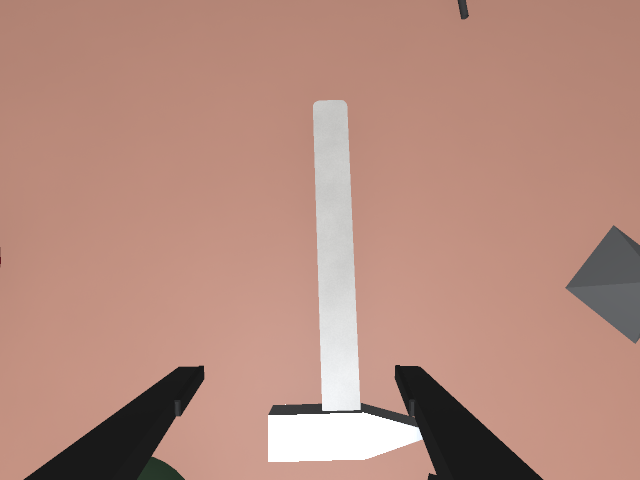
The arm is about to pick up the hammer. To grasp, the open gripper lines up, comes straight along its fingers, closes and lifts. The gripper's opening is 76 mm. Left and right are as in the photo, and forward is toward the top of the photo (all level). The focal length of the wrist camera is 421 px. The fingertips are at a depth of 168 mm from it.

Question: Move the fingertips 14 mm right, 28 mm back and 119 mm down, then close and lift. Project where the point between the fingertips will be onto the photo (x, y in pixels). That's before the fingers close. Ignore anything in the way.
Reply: (330, 386)

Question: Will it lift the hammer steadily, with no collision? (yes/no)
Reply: no
